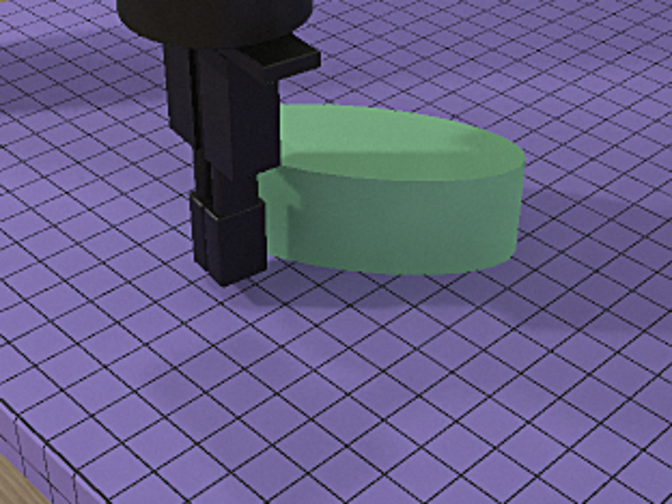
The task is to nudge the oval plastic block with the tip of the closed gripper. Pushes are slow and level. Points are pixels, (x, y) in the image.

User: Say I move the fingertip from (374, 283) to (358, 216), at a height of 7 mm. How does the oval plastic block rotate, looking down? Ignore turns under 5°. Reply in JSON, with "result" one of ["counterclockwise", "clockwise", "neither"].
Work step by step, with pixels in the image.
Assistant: In the image, it goes mostly up.
The center of mass is at (362, 187). Projected to the push's height, it's at (361, 216).
The push's line passes through the center of mass.
Pushing up, through the center of mass, slides it with almost no turn.
Answer: {"result": "neither"}
